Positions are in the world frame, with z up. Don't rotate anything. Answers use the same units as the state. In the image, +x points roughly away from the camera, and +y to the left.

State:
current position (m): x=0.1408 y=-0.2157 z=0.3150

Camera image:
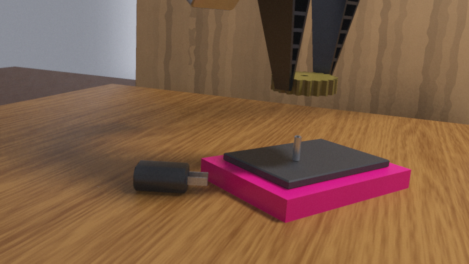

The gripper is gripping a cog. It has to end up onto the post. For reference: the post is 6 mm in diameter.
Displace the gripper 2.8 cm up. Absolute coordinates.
x=0.1408 y=-0.2157 z=0.3430
